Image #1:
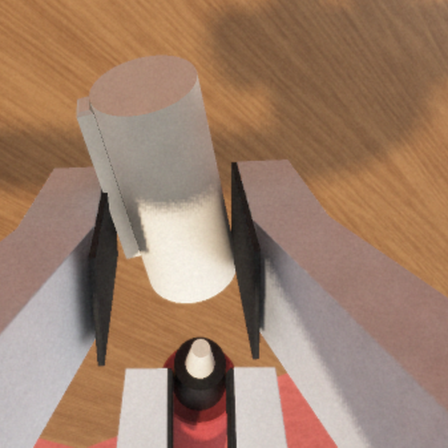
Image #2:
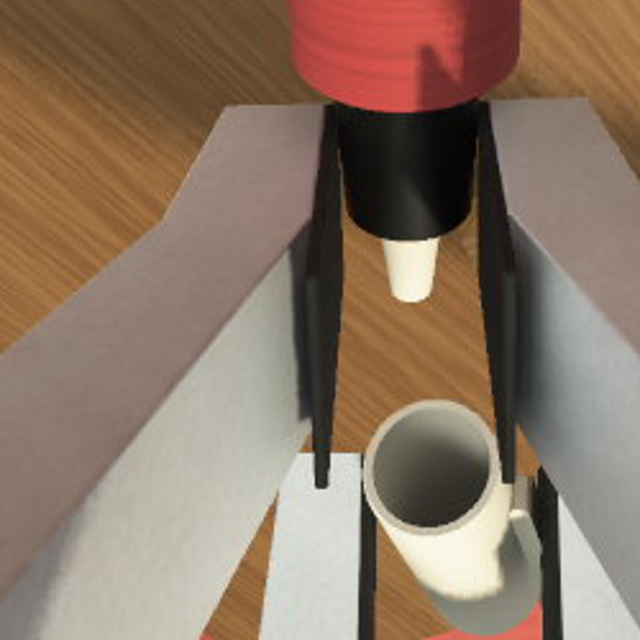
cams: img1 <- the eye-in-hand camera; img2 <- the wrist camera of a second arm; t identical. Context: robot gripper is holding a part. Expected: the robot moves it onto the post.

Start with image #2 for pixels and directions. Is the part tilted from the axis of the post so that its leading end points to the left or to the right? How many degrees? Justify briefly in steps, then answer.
Leading end at (431, 465)
30 mm back along its center line: (474, 551)
If it were straight, that would be at (433, 631)
The difference has a component of 43.5 px to the right
At about 7.88 px/mm, that's 43.5 / 7.88 = 5.5 mm
Its rear end leans asin(5.5 / 30) = 11° that way, so its leading end points to the left
=> left, 11°
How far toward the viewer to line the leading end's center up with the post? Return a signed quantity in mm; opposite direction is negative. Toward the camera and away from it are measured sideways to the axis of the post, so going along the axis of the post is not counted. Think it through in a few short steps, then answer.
Image #2: leading end at (431, 465), post at (411, 287)
Image #1: leading end at (193, 267), post at (200, 348)
Let g be the gap along the axis, d the offset away from image #2's camera, and s the offset to the right in image #2
s ≈ 1.8 mm
In image #2 it looks 19.6 mm out along the axis: 0.74 g - 0.68 d + 0.01 s = 19.6
In image #1 it looks 13.4 mm out along the axis: 0.29 g + 0.95 d - 0.08 s = 13.4
Solving: g = 30.9 mm, d = 4.8 mm
=> 4.8
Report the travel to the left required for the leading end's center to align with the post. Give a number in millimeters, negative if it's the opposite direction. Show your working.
Leading end at (431, 465), post at (411, 287)
Gap along the axis ≈ 30.9 mm
Pushed straight on, it lands at (428, 254)
Its miss has a component of 18.0 px to the right
Scale that way ≈ 10.21 px/mm
Offset = 18.0 / 10.21 = 1.8 mm
=> 1.8
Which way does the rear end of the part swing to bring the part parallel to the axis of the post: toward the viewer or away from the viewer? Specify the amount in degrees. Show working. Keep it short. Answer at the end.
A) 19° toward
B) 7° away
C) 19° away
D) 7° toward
Leading end at (431, 465)
30 mm back along its center line: (474, 551)
If it were straight, that would be at (433, 631)
The difference has a component of 68.2 px away from the viewer
At about 7.1 px/mm, that's 68.2 / 7.1 = 9.6 mm
Its rear end leans asin(9.6 / 30) = 19° that way, so its leading end points toward the viewer
=> A
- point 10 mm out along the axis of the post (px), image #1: (201, 332)
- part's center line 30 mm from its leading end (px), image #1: (156, 133)
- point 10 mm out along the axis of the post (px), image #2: (412, 362)
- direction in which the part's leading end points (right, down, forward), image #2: [-0.19, -0.64, -0.75]
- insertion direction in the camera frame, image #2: [-0.01, -0.86, -0.50]
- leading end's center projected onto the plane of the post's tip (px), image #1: (192, 326)
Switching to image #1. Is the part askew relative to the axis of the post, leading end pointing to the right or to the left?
right
